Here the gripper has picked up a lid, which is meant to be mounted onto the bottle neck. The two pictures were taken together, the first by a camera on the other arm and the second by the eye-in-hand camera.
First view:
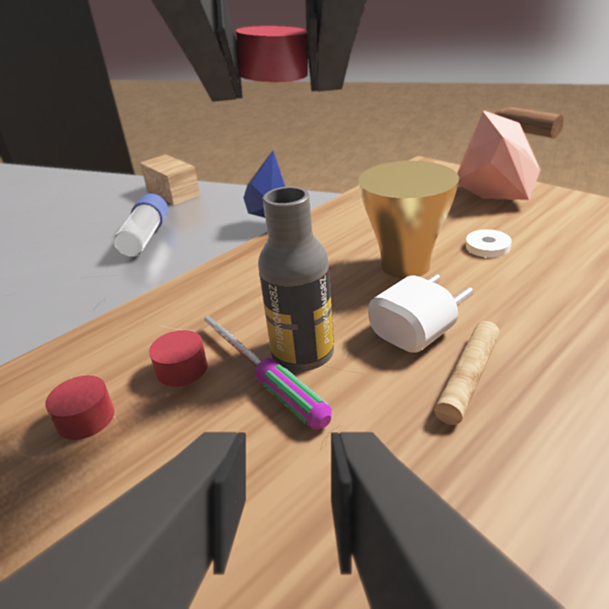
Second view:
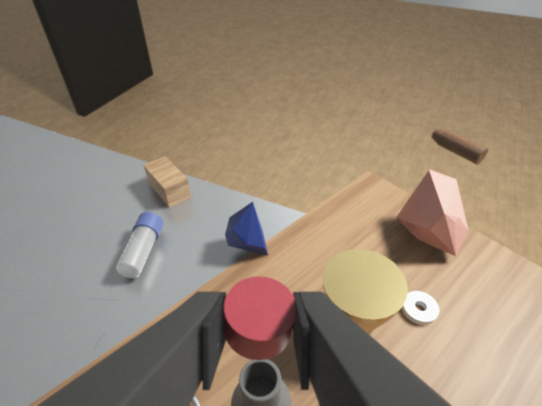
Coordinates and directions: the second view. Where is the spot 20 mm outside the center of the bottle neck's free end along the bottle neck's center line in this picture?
[259, 357]
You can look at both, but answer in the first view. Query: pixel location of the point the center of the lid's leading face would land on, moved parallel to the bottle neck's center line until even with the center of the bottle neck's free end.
[286, 195]
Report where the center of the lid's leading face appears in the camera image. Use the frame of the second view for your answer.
[257, 327]
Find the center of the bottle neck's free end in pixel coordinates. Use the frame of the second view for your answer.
[260, 378]
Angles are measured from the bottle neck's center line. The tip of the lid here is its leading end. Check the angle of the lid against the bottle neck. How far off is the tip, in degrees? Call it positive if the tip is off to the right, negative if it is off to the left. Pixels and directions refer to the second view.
-6°
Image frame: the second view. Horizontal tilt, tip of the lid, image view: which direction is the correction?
Right
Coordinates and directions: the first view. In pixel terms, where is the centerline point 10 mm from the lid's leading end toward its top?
[272, 43]
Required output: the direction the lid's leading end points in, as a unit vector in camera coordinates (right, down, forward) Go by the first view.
[-0.02, 0.83, 0.55]
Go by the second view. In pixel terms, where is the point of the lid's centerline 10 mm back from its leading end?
[259, 312]
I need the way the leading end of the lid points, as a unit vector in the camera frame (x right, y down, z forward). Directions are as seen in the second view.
[-0.10, 0.73, 0.67]
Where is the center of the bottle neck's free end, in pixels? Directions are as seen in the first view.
[285, 195]
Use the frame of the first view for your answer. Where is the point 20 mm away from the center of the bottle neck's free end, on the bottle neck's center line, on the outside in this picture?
[280, 144]
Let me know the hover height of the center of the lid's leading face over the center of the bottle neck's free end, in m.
0.0440
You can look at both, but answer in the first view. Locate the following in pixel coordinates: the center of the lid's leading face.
[273, 75]
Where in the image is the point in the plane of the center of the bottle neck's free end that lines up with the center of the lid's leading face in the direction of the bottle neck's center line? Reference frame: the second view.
[260, 378]
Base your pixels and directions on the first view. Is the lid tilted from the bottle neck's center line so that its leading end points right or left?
left
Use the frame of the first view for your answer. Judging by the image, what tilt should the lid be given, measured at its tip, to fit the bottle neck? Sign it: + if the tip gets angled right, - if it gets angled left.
6°
